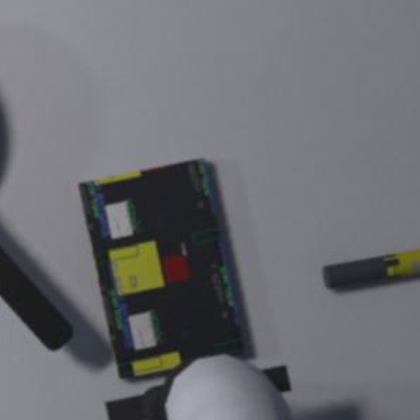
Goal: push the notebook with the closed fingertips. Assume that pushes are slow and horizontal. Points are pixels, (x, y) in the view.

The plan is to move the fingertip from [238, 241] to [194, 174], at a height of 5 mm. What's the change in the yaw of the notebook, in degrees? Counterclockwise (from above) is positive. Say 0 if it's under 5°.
9

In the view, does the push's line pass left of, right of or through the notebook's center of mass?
Right of it

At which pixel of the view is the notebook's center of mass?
[160, 268]

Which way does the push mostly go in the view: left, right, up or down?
up
